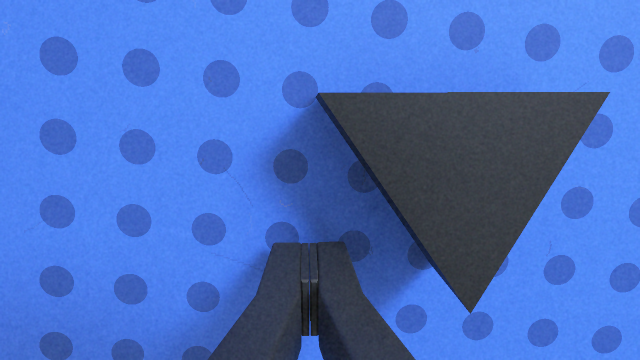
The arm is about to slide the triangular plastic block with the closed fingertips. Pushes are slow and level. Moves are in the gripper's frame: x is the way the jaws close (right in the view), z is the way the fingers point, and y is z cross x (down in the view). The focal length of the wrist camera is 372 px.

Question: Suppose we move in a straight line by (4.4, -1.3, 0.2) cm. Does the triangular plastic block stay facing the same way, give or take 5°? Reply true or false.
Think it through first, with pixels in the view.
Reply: The push goes from (309, 267) to (457, 221).
In the view, it goes mostly right.
The center of mass is at (443, 162). Projected to the push's height, it's at (432, 158).
The push's line passes below the center of mass.
Pushing right, below the center of mass, turns it counterclockwise.
Answer: false

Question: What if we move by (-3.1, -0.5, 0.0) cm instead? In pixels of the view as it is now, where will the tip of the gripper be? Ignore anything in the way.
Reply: (204, 254)
